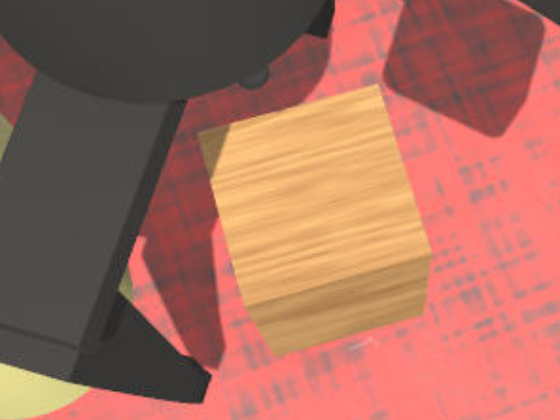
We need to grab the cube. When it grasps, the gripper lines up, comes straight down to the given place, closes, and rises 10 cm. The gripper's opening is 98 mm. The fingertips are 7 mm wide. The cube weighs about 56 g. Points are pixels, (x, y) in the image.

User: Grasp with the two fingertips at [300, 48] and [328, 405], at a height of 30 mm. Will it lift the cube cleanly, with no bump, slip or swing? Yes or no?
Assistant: Yes
